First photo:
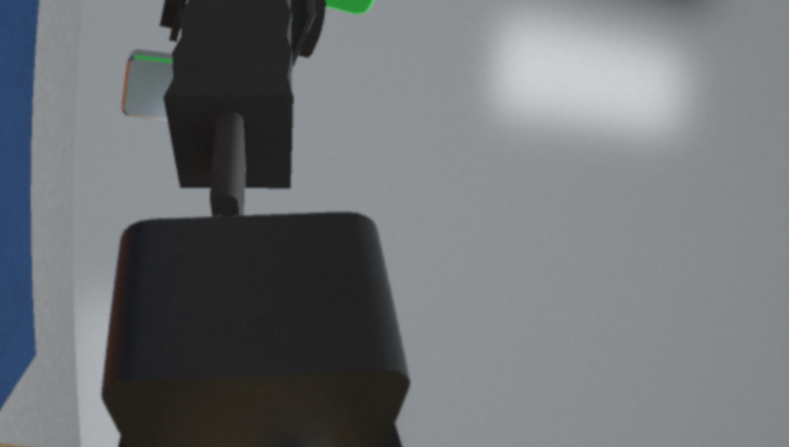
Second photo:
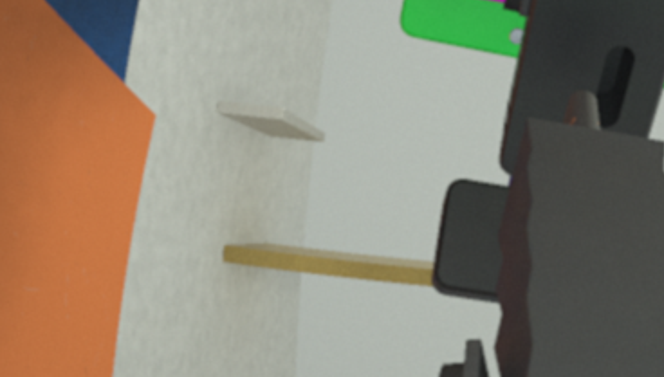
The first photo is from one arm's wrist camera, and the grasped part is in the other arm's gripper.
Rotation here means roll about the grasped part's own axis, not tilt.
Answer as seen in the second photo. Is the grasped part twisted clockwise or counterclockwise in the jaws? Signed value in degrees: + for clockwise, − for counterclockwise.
16.6
